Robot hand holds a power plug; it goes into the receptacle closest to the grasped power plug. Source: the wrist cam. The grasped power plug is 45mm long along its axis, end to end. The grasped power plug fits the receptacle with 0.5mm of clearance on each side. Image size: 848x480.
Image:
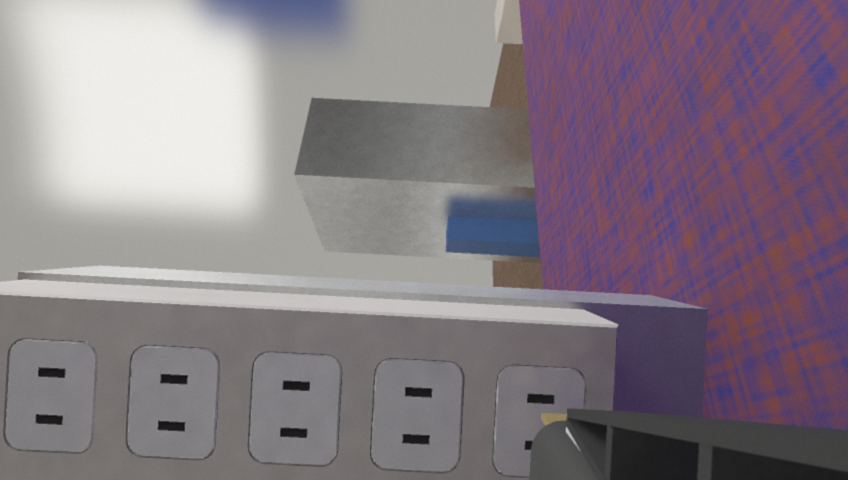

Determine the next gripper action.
It's lined up and straight, so guide it straight in.
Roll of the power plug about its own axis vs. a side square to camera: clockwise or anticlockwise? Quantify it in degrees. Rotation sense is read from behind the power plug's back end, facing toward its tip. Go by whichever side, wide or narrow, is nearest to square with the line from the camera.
35° clockwise
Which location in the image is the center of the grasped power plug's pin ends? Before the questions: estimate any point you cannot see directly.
[552, 441]
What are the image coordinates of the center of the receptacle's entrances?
[539, 422]
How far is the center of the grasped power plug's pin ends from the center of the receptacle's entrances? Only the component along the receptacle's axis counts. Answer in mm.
11.6 mm
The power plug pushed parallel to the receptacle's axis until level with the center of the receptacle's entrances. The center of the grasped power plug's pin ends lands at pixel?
[539, 422]
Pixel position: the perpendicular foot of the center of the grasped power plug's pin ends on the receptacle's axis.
[552, 441]
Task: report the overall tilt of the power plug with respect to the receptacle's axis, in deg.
0
